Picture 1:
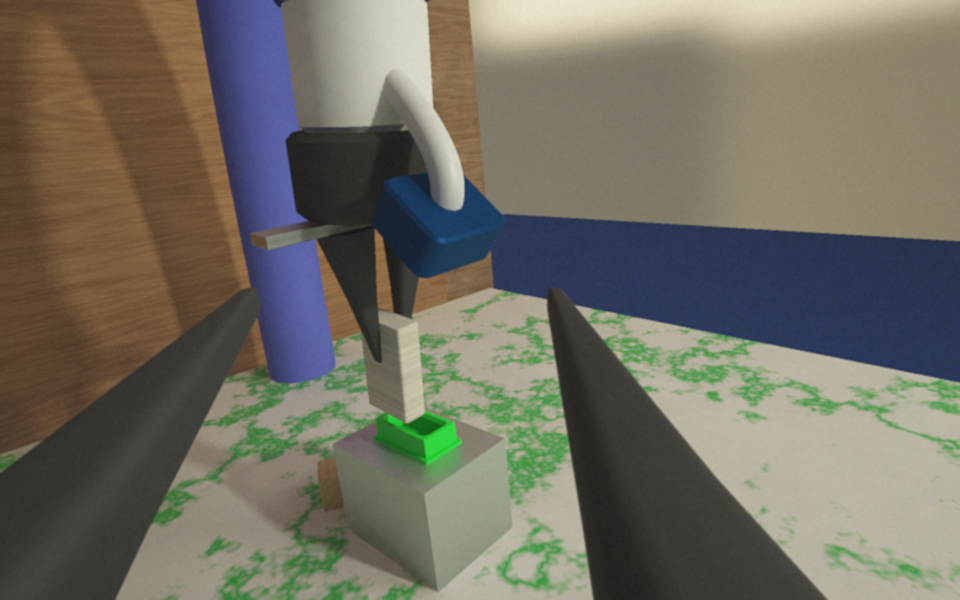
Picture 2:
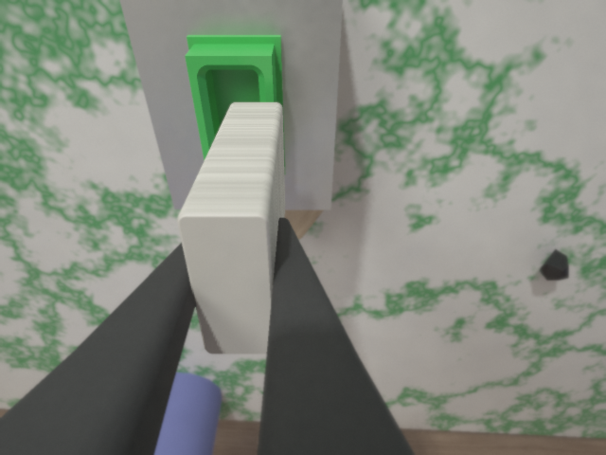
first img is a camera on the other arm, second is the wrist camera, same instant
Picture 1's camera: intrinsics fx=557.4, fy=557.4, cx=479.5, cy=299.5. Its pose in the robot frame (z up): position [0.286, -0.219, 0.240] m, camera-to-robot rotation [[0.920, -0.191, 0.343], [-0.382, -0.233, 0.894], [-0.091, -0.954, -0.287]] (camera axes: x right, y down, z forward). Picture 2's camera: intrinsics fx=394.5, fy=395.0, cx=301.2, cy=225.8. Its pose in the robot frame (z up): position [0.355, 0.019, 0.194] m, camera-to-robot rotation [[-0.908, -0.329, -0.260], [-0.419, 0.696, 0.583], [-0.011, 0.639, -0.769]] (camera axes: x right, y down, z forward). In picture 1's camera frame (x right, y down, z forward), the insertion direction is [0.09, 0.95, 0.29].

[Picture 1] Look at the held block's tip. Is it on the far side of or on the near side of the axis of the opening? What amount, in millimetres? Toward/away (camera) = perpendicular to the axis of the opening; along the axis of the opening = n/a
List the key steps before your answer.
Picture 1: tip at (396, 408), opening at (414, 420)
Picture 2: tip at (259, 159), opening at (236, 129)
Let g be the gap along the axis, d the offset away from picture 1's camera, and s the offset to the right in picture 1
s ≈ -9.3 mm
In picture 1 it looks 8.5 mm out along the axis: 0.88 g + 0.47 d + 0.01 s = 8.5
In picture 2 it looks 6.2 mm out along the axis: 0.46 g + 0.86 d - 0.23 s = 6.2
Solving: g = 10.1 mm, d = -0.7 mm
Answer: 0.7 mm to the near side
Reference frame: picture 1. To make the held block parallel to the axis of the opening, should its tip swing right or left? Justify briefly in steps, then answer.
Tip at (396, 408)
50 mm back along its center line: (388, 331)
If it were straight, that would be at (384, 329)
The difference has a component of 3.9 px right
At about 1.8 px/mm, that's 3.9 / 1.8 = 2.2 mm
Its tail end leans asin(2.2 / 50) = 3° that way, so its tip points left
Answer: Right
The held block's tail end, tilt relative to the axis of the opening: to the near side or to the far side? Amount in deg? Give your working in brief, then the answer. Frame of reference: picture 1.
If it were straight, the held block would be seen about 64° from end-on
It's seen about 59° from end-on
Its tail end leans 64 - 59 = 5° to the near side, so its tip points to the far side
Answer: 5° to the near side
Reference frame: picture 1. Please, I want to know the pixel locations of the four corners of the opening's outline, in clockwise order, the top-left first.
(385, 417), (404, 407), (444, 423), (424, 434)
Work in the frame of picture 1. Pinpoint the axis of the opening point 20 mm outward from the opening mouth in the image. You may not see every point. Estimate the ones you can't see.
(409, 390)
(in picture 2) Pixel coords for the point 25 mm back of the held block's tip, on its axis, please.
(251, 202)
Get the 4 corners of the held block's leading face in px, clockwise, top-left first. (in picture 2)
(231, 103), (281, 103), (284, 207), (241, 207)
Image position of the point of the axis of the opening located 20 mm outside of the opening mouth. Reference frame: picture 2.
(226, 162)
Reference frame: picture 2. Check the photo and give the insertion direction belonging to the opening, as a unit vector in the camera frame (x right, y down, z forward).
[0.01, -0.64, 0.77]
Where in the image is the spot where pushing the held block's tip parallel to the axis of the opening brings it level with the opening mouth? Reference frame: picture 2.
(262, 143)
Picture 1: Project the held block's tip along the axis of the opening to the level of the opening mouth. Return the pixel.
(398, 423)
